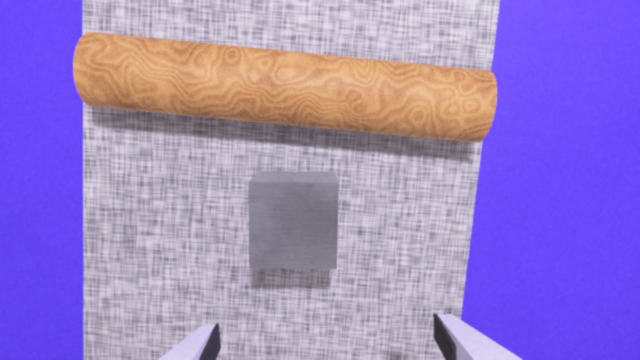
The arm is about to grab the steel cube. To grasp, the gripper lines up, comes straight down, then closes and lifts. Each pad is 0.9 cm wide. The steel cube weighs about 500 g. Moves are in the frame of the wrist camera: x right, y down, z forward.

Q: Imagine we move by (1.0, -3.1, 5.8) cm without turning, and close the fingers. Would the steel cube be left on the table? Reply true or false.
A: true
